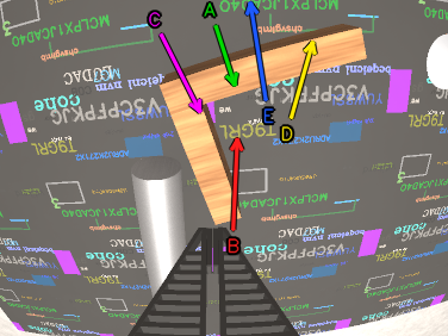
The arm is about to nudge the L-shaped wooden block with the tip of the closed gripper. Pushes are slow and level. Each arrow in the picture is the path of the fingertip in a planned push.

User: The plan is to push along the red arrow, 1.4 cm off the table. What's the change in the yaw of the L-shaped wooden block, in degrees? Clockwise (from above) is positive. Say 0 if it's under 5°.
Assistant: 0

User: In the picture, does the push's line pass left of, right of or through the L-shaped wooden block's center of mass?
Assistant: Through it

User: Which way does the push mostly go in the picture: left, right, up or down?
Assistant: up
